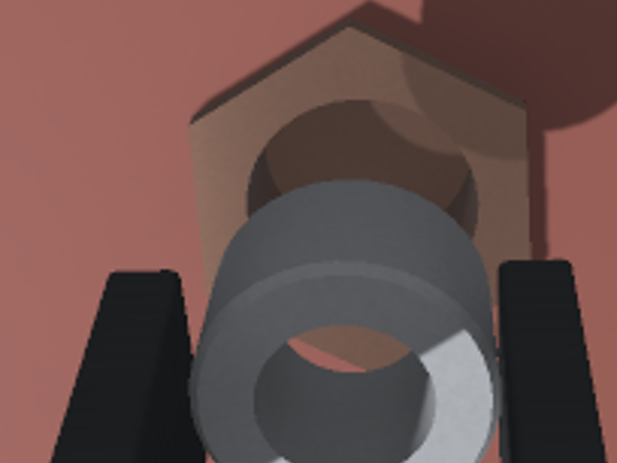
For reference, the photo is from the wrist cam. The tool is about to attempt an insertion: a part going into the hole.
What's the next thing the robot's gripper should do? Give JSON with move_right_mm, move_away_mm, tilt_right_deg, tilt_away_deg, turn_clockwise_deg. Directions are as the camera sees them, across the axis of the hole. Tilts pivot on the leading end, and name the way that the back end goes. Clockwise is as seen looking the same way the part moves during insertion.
{"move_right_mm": 0.1, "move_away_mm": 2.3, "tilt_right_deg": -1, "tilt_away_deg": -2, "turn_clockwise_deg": 0}
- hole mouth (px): (362, 207)
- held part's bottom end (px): (352, 303)
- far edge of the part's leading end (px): (340, 419)
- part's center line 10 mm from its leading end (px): (347, 368)
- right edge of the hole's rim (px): (477, 218)
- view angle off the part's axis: 34.0 deg
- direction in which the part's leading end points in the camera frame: [0.01, -0.30, 0.95]
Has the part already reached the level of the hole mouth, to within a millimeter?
no
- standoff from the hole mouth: 24.1 mm
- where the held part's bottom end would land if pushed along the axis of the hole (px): (363, 190)
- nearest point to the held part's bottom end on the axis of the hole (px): (350, 324)
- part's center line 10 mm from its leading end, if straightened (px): (345, 365)
